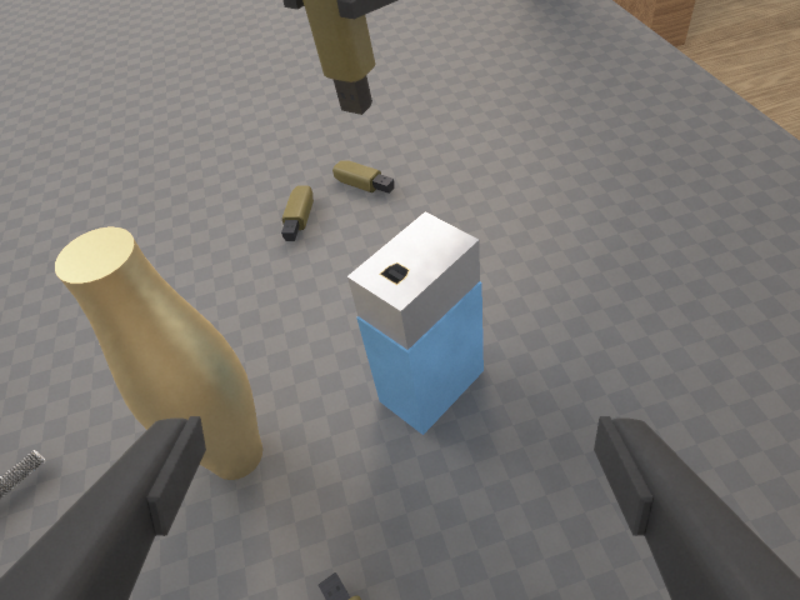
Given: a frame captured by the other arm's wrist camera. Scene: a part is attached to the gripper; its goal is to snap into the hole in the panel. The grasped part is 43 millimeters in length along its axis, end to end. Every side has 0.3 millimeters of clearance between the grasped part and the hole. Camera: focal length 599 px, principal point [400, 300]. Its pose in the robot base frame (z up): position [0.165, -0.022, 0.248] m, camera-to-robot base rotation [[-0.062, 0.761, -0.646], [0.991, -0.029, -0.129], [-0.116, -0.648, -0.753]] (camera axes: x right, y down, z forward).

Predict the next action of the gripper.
Tilt the part's back end 2.8° right, pivoting on its tip. Turn it 10.9° clockwise, as seen from its back end. Shift the part 2.2 mm right and 14.9 mm to the near side. Then guide it straight in.
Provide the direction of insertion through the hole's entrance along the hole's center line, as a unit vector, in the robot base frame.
[0.00, 0.00, -1.00]
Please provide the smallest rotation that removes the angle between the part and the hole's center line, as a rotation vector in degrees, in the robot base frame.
[-3, 0, 0]
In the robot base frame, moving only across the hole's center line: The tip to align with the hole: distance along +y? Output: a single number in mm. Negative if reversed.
5.1
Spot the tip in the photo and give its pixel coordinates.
[358, 106]
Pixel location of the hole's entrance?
[395, 272]
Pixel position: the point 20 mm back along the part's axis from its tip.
[343, 44]
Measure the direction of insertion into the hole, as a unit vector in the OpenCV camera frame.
[0.12, 0.65, 0.75]
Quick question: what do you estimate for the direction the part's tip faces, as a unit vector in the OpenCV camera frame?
[0.16, 0.64, 0.75]
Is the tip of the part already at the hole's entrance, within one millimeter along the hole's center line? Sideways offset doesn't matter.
no
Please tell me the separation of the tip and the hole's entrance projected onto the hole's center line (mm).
59.8 mm
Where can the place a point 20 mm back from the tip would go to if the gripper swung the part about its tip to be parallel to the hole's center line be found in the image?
[346, 43]
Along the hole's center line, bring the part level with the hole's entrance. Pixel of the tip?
[384, 246]
